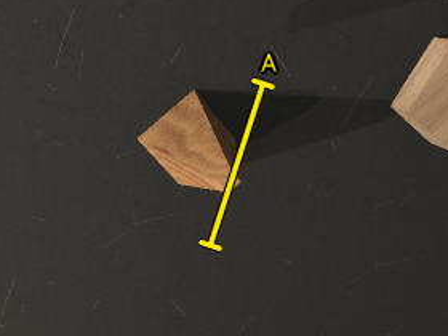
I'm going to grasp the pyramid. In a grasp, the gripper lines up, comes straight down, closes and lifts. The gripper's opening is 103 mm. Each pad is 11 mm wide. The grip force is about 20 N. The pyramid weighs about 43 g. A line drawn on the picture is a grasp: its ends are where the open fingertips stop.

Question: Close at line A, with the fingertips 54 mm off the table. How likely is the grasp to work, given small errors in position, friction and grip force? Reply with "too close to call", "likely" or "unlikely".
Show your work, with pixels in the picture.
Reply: Open fingertips: (210, 245) and (263, 83)
Way in: clear.
The fingers overlap it by 19 mm from their tips.
They meet a corner or a slope.
That's too steep for friction to hold.
Answer: unlikely
